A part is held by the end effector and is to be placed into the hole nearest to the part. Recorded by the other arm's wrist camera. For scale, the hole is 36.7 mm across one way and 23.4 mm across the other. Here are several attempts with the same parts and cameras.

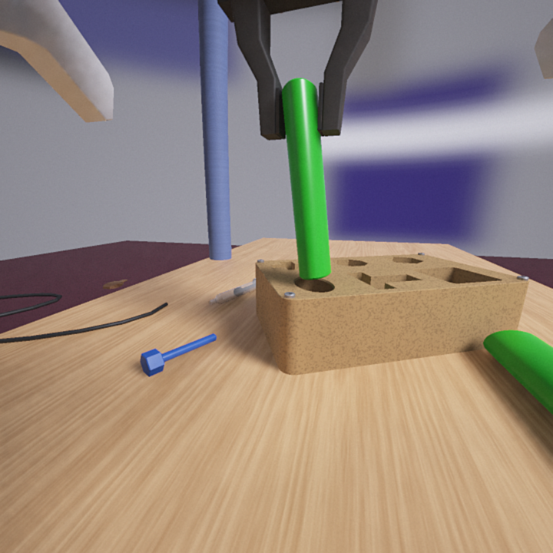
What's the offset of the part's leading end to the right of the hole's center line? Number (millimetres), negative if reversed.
1.3

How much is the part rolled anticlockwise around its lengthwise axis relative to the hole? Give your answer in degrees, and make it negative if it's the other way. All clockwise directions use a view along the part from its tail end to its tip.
-30

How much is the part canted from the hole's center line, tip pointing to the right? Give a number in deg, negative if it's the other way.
7

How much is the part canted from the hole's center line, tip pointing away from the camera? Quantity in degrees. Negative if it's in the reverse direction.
-5
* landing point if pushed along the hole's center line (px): (315, 282)

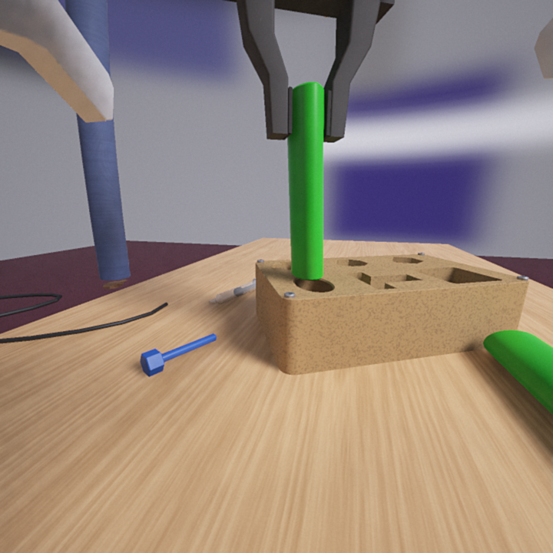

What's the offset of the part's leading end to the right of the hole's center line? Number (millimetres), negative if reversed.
-4.6

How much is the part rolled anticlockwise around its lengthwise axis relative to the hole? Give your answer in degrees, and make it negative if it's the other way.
0

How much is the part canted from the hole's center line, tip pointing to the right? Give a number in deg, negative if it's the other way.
3

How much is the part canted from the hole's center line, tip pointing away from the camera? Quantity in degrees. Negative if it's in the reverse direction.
1
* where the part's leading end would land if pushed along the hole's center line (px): (306, 278)

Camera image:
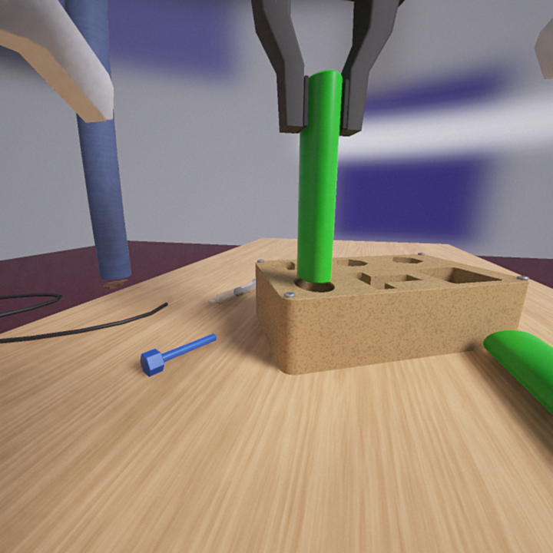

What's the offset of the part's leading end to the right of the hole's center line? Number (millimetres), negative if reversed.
-0.2

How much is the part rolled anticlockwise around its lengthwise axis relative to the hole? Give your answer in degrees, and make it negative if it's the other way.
0

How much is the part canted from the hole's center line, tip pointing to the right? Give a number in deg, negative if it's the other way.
0

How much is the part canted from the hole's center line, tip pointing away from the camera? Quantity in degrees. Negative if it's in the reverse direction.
0
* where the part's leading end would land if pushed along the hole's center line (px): (313, 283)

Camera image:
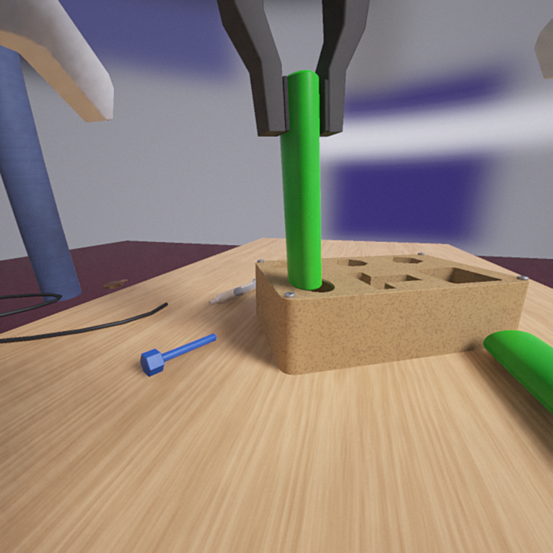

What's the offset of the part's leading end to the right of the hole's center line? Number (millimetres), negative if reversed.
-5.9

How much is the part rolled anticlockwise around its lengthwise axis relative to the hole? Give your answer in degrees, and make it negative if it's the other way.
-1

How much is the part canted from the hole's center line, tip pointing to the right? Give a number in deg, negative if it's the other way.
3

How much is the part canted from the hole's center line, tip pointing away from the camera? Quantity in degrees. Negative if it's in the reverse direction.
4
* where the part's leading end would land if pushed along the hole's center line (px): (304, 284)

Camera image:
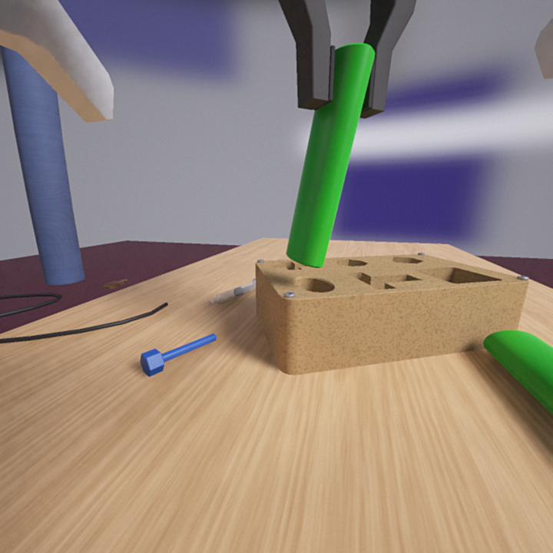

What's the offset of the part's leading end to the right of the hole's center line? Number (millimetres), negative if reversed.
-6.9

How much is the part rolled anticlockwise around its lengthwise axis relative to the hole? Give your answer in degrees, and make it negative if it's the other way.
11

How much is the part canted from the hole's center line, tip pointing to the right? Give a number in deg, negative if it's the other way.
-11

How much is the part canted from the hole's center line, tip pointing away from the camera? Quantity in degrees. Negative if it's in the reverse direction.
0
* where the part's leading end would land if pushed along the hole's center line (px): (302, 284)

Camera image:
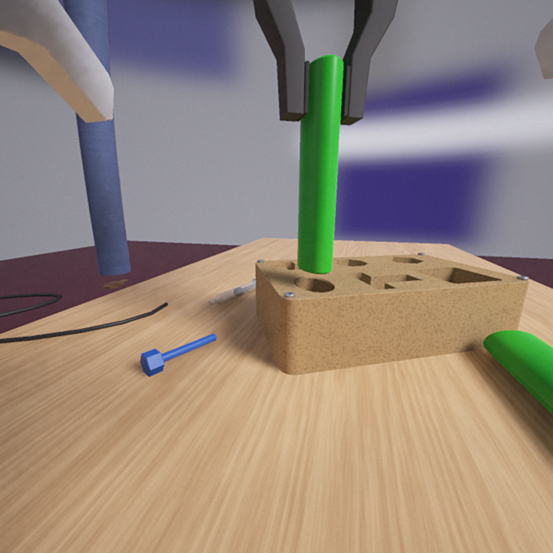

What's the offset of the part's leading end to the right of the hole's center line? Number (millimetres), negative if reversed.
0.0

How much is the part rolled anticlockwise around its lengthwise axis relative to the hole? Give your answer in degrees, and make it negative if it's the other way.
0

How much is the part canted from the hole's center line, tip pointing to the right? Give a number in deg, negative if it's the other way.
0

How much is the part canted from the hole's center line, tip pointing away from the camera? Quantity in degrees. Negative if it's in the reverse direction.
0
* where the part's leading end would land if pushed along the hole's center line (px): (313, 283)

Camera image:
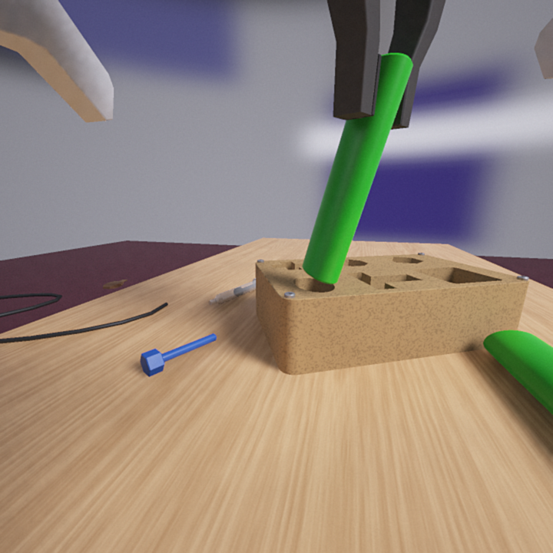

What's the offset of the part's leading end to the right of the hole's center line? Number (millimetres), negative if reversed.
3.1

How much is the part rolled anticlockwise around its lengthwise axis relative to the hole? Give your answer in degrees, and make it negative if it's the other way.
0

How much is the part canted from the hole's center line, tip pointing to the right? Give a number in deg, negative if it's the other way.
-15

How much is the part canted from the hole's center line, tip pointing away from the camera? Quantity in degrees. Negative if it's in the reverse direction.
0
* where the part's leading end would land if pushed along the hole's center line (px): (318, 288)
